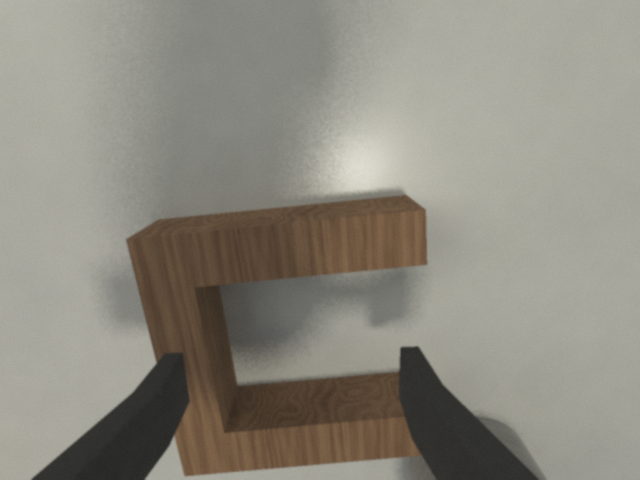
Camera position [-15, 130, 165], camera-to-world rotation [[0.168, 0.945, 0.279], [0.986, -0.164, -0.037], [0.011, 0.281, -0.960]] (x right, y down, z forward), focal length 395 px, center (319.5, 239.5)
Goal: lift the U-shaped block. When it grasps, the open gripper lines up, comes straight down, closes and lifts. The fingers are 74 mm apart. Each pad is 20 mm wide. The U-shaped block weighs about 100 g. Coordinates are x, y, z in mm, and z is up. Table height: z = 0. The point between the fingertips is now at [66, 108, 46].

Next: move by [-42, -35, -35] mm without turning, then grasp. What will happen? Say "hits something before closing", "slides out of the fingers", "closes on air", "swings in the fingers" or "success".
hits something before closing
